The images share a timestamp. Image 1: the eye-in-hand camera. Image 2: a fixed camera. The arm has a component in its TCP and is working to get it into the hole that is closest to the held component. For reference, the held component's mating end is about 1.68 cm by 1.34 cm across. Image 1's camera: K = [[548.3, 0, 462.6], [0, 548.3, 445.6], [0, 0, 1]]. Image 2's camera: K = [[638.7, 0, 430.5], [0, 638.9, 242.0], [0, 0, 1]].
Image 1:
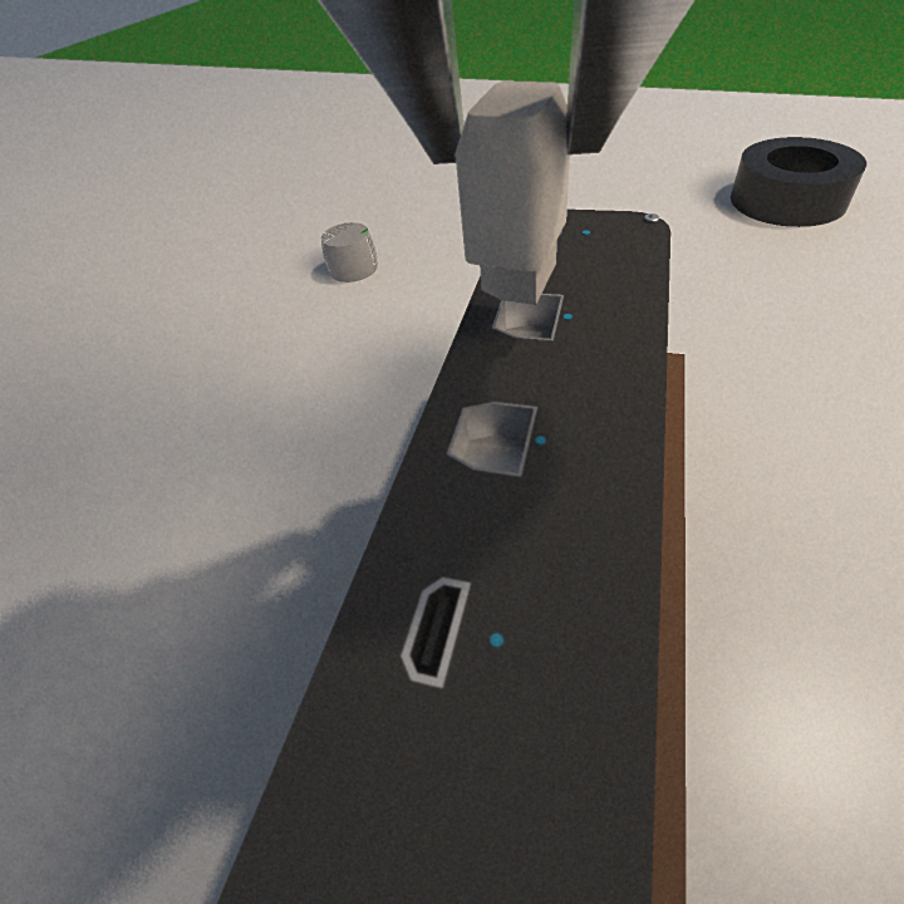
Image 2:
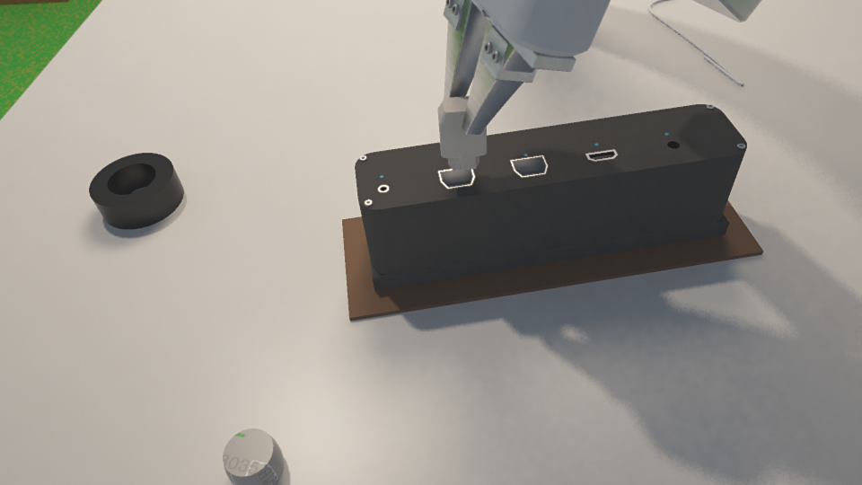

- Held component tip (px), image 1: x=517, y=280
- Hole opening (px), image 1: x=527, y=314
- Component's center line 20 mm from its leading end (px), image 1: x=516, y=193
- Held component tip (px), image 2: x=463, y=162
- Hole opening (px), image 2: x=457, y=177
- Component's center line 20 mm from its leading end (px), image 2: x=462, y=131
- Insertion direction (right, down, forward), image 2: [0.07, 0.68, 0.73]
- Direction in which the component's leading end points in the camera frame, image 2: [0.07, 0.68, 0.73]
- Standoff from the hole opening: 11.7 mm
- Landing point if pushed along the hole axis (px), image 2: x=464, y=178
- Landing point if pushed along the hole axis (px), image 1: x=518, y=323
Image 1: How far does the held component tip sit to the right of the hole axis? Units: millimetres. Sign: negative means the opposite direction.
-2.3
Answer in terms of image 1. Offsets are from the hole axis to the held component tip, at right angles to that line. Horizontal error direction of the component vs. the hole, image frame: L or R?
L
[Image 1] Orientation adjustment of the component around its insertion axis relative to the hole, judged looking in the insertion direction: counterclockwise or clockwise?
counterclockwise
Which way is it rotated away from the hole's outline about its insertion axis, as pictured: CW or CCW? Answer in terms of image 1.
CW
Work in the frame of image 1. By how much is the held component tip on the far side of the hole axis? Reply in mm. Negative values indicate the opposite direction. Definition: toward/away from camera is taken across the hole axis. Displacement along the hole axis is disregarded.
-3.3
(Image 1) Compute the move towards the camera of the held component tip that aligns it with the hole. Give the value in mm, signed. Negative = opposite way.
-3.3
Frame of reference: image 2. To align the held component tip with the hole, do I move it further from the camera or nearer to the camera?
Further
